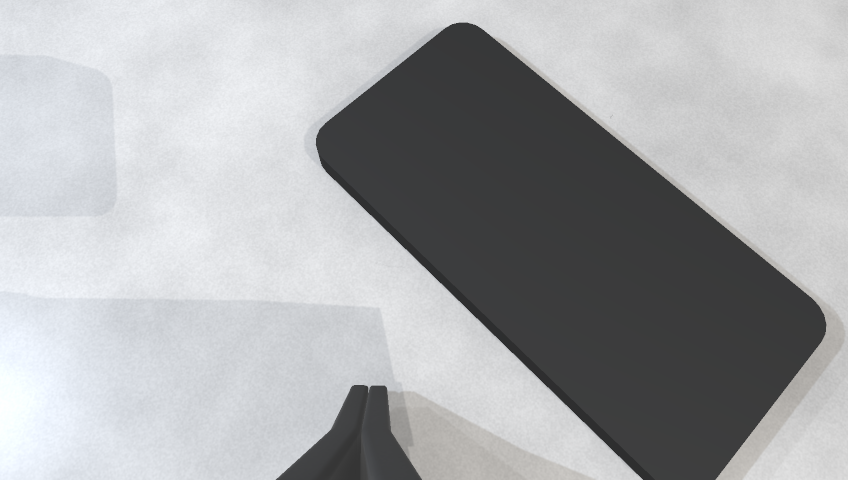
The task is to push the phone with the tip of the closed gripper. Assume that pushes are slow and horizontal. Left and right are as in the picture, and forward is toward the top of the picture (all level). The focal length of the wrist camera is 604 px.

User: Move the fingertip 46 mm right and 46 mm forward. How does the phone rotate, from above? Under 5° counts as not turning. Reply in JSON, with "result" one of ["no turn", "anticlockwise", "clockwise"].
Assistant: {"result": "no turn"}

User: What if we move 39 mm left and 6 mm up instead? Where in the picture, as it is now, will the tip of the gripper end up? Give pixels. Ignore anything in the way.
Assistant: (217, 416)
